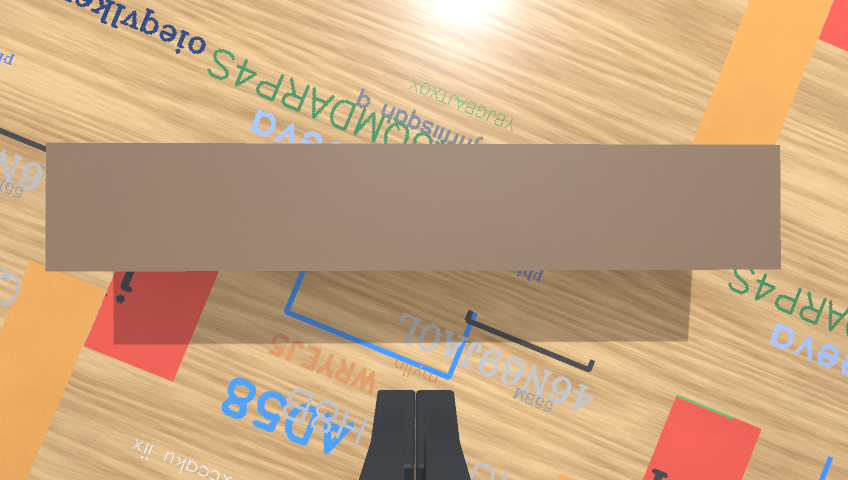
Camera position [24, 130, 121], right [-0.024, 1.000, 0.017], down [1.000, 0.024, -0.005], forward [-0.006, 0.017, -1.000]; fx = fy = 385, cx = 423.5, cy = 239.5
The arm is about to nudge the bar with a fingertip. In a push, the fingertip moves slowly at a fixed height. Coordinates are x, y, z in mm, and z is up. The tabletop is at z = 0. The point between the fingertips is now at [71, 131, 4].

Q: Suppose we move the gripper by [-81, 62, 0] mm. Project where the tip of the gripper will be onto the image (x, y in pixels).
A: [624, 136]

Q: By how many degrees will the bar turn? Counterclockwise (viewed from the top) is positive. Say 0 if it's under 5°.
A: 22

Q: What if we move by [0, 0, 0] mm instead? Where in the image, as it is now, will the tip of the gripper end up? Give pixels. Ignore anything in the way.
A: [415, 398]
